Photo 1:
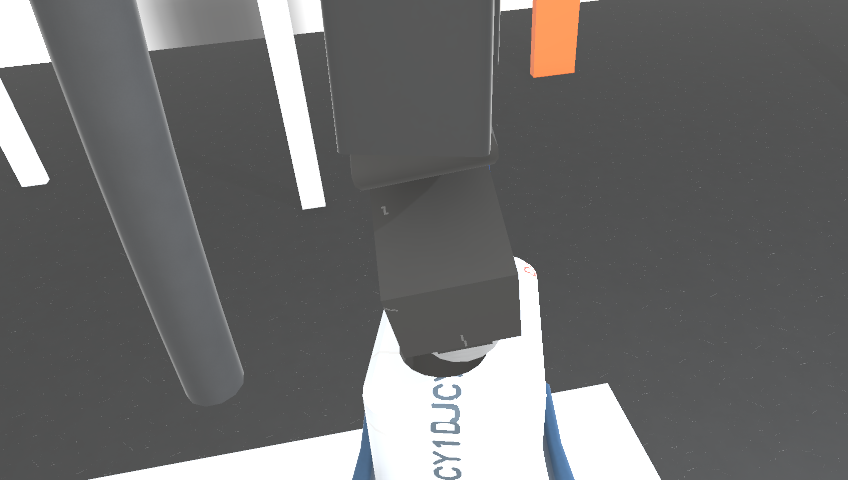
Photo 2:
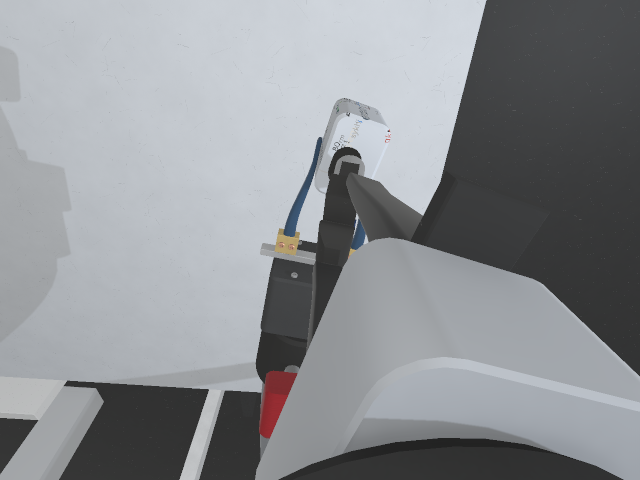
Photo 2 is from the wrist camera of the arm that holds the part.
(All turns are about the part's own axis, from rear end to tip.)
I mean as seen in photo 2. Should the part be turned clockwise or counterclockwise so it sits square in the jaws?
clockwise
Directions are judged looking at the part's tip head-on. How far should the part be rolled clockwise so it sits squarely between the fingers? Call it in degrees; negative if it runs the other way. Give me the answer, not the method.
-11
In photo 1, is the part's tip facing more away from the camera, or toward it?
away
